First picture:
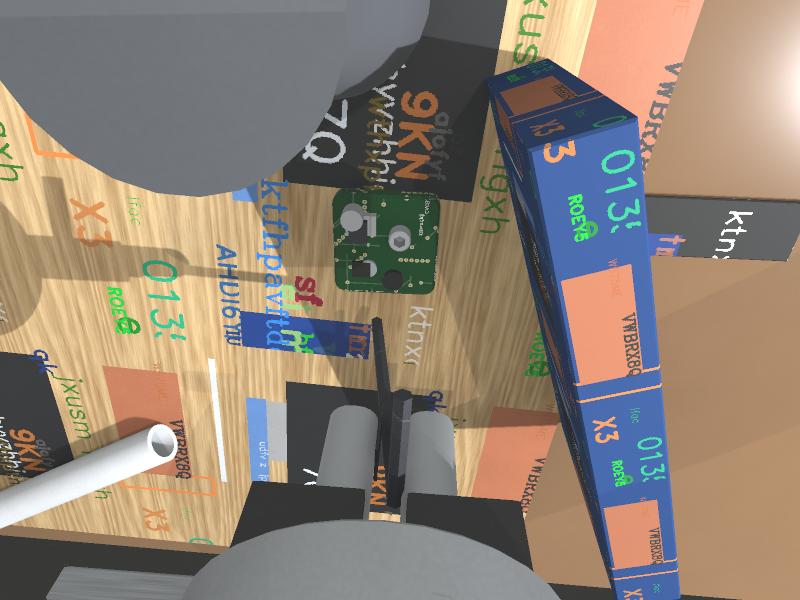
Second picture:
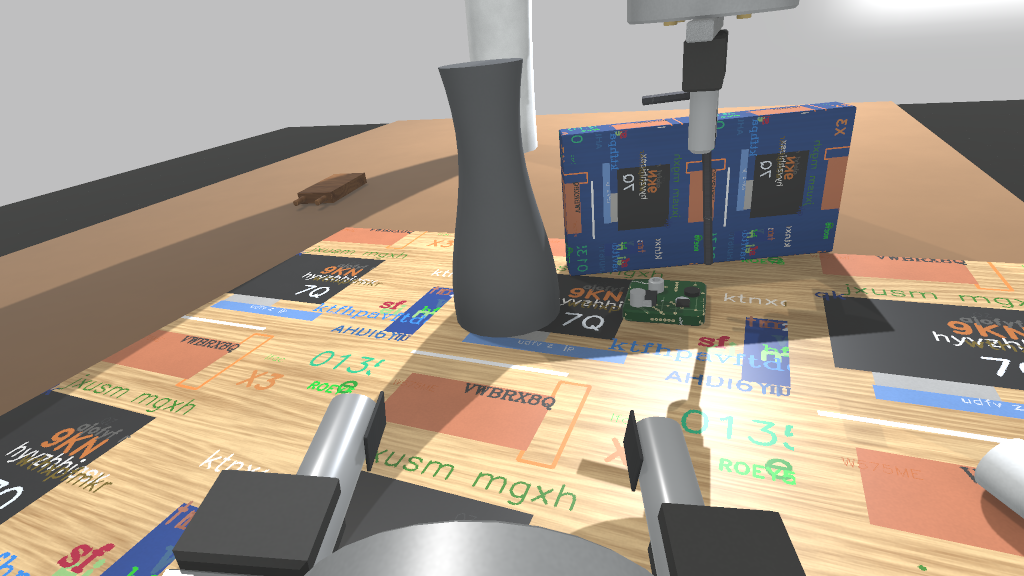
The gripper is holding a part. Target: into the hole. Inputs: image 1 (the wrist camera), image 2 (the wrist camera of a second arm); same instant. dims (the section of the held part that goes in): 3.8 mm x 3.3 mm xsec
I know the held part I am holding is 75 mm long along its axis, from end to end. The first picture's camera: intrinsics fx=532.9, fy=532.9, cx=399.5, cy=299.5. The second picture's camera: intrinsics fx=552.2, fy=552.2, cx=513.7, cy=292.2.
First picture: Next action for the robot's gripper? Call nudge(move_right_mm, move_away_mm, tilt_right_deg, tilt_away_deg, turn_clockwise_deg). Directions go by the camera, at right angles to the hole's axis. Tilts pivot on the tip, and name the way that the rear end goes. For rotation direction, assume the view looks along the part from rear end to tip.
nudge(4.3, -23.7, -7, 5, -2)
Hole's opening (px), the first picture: [399, 242]
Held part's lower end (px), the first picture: [376, 321]
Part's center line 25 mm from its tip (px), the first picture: [381, 364]
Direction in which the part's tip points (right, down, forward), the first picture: [-0.09, -0.46, 0.89]
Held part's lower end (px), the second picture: [708, 264]
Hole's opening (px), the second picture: [656, 279]
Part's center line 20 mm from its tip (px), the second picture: [707, 220]
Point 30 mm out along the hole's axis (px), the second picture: [657, 220]
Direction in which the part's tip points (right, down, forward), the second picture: [0.12, 0.95, 0.30]
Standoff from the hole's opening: 12.0 mm
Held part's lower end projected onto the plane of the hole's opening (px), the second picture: [706, 288]
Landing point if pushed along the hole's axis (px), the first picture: [379, 302]
